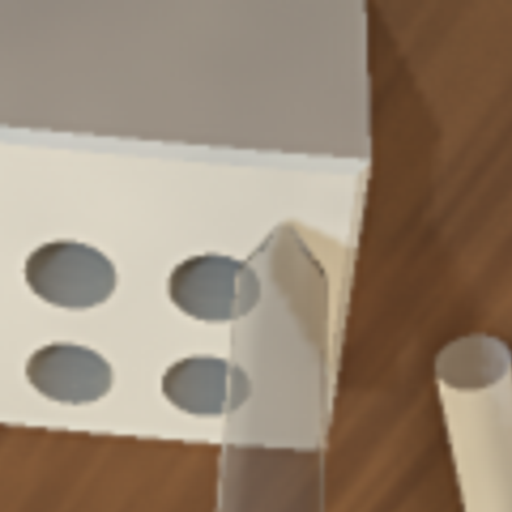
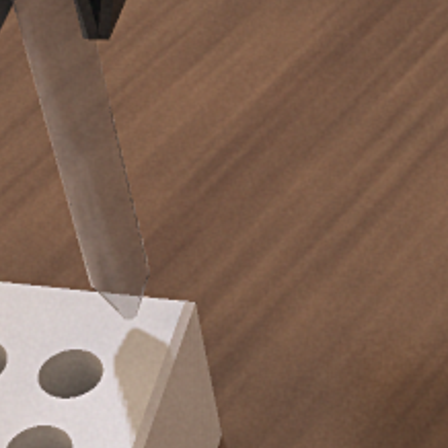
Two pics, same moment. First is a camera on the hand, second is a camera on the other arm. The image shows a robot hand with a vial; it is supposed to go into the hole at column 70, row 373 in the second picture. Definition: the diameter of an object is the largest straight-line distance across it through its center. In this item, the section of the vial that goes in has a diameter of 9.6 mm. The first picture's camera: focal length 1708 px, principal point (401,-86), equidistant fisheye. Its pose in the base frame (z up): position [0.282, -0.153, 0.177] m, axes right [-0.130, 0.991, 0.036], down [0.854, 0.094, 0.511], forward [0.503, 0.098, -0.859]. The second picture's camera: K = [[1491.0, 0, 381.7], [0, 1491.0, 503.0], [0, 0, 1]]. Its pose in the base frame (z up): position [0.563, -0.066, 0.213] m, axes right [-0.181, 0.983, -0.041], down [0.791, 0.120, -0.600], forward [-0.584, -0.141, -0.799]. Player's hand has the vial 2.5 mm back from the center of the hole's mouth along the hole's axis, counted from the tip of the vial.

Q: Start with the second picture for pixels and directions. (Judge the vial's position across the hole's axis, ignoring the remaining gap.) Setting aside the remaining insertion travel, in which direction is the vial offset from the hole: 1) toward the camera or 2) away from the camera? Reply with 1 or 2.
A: 2

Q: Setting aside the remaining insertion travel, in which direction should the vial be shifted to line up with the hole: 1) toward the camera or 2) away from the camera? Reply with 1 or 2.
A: 1
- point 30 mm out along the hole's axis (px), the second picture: (27,234)
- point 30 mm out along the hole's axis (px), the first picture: (200,492)
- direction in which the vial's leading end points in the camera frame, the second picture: [0.05, 0.63, 0.78]
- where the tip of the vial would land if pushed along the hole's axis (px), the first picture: (284,216)
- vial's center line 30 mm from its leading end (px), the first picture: (274,432)
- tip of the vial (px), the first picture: (284,231)
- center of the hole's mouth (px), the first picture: (214,288)

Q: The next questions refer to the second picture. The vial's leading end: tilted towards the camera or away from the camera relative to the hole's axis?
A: towards

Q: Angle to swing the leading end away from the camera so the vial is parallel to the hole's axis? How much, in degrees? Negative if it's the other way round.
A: 2
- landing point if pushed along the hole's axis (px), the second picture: (132,325)
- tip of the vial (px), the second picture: (129,314)
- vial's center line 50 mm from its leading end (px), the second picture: (62,50)
